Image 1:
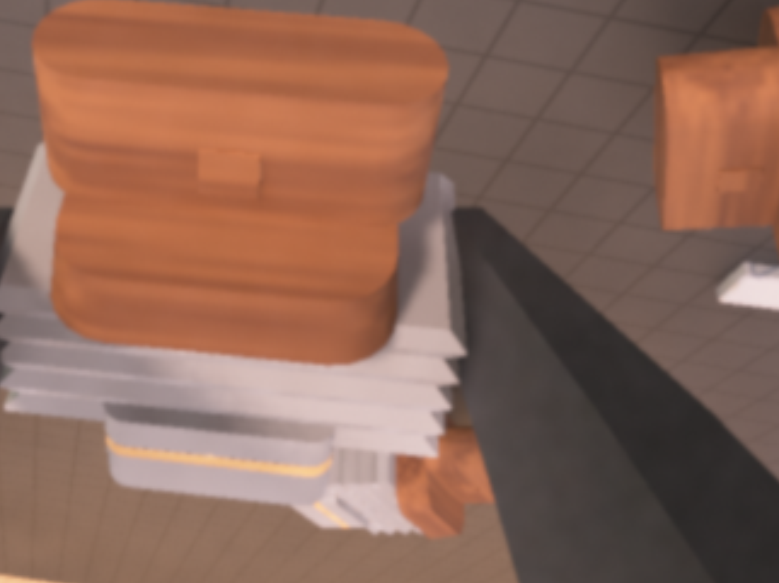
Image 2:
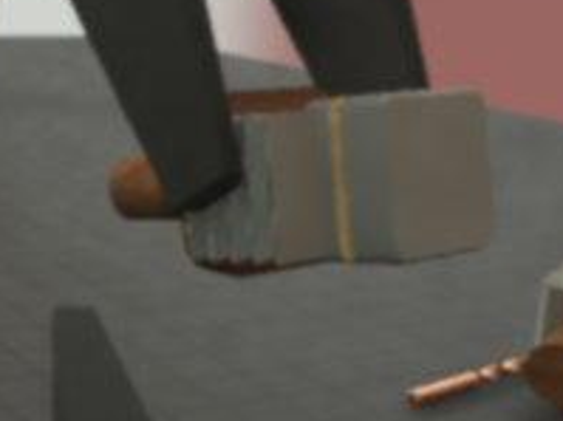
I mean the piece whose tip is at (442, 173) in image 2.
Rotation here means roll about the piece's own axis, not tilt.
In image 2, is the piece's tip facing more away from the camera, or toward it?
toward
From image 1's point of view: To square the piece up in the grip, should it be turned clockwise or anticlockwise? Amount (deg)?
anticlockwise, 6°
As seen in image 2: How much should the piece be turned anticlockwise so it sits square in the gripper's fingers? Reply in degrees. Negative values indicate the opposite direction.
-6
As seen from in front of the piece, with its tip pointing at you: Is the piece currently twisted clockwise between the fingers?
no
